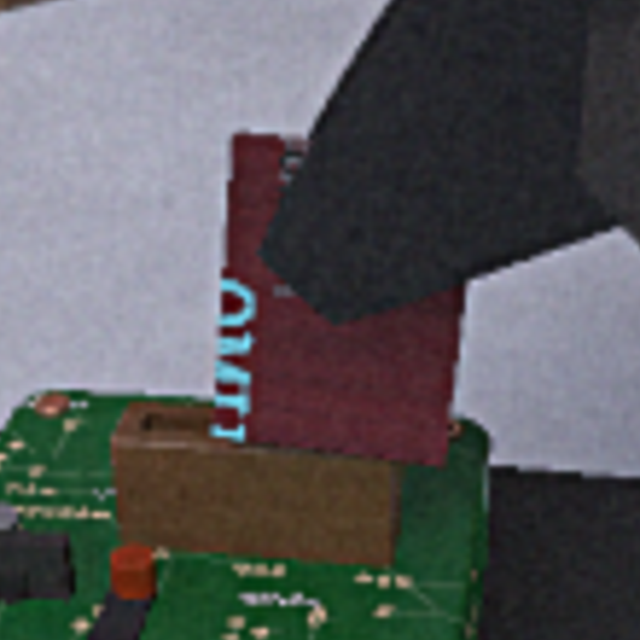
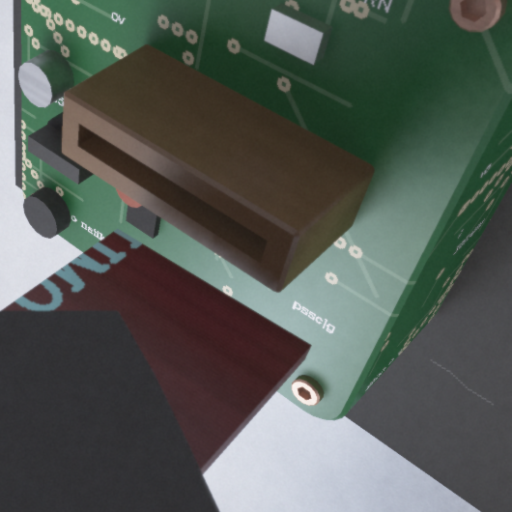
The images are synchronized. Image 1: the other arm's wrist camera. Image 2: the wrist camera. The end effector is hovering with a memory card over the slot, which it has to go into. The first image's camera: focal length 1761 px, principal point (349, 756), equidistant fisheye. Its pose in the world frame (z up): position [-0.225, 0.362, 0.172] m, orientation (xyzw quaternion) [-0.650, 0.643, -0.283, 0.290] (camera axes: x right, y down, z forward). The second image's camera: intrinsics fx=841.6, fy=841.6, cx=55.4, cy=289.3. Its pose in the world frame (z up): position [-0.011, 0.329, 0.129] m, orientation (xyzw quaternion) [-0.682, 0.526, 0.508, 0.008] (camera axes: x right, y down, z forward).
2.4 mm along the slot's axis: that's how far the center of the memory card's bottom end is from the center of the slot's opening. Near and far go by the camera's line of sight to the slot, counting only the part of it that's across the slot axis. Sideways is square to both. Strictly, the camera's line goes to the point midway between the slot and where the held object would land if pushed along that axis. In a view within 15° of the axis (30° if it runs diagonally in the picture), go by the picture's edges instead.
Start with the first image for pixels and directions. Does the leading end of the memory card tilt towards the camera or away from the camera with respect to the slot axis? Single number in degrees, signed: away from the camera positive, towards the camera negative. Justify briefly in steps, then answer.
Leading end at (328, 447)
10 mm back along its center line: (337, 357)
If it were straight, that would be at (327, 363)
The difference has a component of 6.3 px away from the camera
At about 4.88 px/mm, that's 6.3 / 4.88 = 1.3 mm
Its tail end leans asin(1.3 / 10) = 7° that way, so its leading end points towards the camera
Answer: -7

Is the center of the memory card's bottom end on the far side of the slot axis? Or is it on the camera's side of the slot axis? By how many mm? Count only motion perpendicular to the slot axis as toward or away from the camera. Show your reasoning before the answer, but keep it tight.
The first image: leading end at (328, 447), slot at (256, 428)
The second image: leading end at (207, 290), slot at (165, 189)
Let g be the gap along the axis, d the offset away from the first image's camera, and s the offset to the right in the first image
s ≈ 7.5 mm
In the first image it looks -2.3 mm out along the axis: 0.85 g + 0.52 d - 0.01 s = -2.3
In the second image it looks 2.5 mm out along the axis: 0.78 g - 0.46 d - 0.43 s = 2.5
Solving: g = 2.5 mm, d = -8.3 mm
Answer: Camera's side, 8.3 mm

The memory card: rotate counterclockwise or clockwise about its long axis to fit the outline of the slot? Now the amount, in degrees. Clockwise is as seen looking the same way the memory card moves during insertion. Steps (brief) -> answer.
Across its leading end, its midline runs from (214, 432) to (444, 464)
Matched to the slot, that would run from (214, 432) to (444, 464)
So it's rolled about 0°
Answer: 0°

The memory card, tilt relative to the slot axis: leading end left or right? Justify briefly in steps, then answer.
Leading end at (328, 447)
10 mm back along its center line: (337, 357)
If it were straight, that would be at (327, 363)
The difference has a component of 10.0 px right
At about 10.05 px/mm, that's 10.0 / 10.05 = 1.0 mm
Its tail end leans asin(1.0 / 10) = 6° that way, so its leading end points left
Answer: Left

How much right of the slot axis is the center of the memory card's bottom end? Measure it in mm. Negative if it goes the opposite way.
+7.5

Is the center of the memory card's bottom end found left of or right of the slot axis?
Right
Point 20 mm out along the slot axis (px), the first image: (250, 261)
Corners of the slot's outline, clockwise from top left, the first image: (146, 413), (375, 428), (371, 444), (139, 428)
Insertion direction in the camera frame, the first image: [0.00, 0.74, 0.67]
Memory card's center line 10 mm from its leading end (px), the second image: (153, 337)
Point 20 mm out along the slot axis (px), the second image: (27, 289)
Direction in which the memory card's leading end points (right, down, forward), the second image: [0.64, -0.46, 0.62]
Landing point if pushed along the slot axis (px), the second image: (221, 278)
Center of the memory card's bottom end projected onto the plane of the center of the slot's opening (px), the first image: (329, 467)

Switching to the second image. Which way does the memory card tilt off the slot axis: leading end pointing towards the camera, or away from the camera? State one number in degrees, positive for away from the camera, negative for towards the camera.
+9

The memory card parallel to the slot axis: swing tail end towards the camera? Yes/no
No
